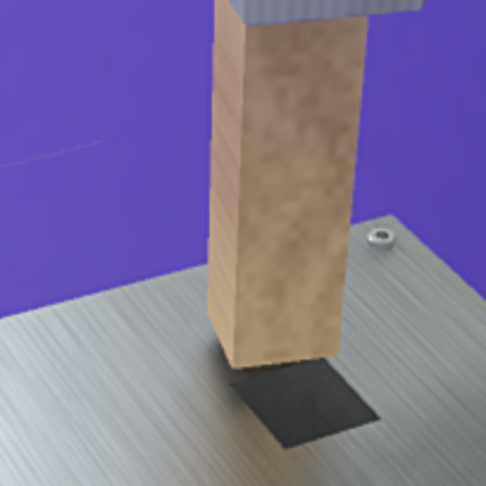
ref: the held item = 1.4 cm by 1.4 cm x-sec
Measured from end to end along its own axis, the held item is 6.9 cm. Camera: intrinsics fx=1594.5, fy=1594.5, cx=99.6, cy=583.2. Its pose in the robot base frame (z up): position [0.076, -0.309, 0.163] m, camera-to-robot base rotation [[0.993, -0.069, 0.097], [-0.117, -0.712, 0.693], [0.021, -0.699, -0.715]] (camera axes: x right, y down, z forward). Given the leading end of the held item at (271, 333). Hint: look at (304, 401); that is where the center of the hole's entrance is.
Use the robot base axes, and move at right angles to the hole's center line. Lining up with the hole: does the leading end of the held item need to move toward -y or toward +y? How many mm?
10 mm -y
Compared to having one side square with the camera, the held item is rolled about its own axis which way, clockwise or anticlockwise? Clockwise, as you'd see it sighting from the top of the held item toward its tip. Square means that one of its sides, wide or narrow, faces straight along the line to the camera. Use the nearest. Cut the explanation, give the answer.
anticlockwise
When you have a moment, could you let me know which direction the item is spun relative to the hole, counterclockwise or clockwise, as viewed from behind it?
Clockwise
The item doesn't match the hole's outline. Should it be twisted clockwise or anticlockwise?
anticlockwise
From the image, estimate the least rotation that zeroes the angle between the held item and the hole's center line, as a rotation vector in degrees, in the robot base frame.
[5, 2, 0]
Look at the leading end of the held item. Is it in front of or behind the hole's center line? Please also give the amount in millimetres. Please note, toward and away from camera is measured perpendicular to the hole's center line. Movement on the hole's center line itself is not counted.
9 mm behind
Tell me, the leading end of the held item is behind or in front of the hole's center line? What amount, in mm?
9 mm behind
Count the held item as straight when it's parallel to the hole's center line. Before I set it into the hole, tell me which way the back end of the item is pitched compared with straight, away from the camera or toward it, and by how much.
Away from the camera by 4°
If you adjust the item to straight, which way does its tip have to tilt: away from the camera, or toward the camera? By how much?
Away from the camera, 4 degrees
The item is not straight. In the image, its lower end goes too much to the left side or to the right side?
right
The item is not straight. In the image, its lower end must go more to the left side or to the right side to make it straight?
left
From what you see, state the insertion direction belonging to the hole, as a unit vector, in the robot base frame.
[0.00, 0.00, -1.00]
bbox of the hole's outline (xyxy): [229, 356, 382, 450]
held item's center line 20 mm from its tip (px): (279, 194)
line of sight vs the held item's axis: 58 degrees
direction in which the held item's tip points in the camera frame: [0.02, 0.75, 0.66]
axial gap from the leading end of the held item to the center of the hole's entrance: 3 mm
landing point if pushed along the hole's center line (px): (269, 353)
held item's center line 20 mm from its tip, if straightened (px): (287, 200)
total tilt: 5 degrees
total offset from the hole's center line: 11 mm
